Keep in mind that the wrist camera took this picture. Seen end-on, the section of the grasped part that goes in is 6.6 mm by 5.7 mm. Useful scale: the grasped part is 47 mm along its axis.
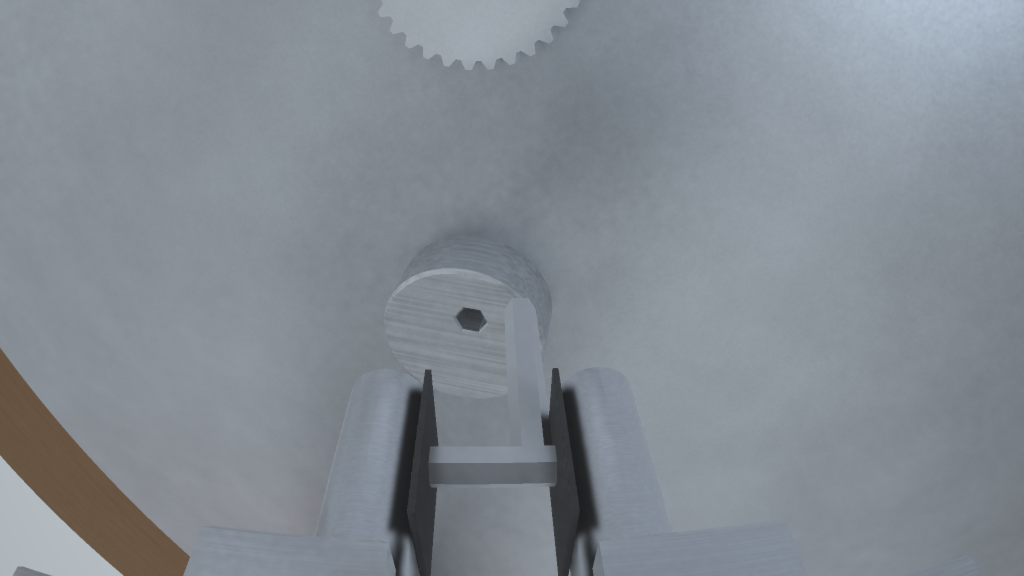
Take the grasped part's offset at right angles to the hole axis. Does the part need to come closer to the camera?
No.
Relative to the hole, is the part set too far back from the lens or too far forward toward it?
Too far forward toward the lens, 13.1 mm.
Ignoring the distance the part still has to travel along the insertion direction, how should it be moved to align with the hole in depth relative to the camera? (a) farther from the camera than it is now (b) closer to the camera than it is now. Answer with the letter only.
a
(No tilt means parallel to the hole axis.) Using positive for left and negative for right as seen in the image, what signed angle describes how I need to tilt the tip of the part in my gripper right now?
-10°
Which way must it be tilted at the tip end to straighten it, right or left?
right
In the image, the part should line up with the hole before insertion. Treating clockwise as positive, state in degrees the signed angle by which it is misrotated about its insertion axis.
-5°
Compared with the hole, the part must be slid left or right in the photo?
Left
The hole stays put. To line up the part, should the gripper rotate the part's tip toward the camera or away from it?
Rotate the tip 6° toward the camera.
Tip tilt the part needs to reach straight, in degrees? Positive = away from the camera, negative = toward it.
-6°
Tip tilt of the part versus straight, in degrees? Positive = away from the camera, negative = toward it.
+6°
